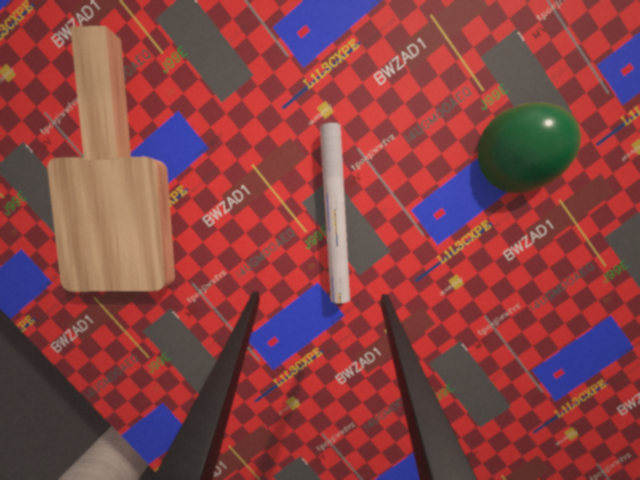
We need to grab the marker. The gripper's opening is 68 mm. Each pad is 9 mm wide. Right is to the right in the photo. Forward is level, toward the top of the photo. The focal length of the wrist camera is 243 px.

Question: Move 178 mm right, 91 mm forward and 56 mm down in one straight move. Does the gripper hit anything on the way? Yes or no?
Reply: Yes

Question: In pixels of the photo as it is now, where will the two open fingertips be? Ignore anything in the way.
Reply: (512, 153) and (603, 154)

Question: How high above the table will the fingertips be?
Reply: 18 mm
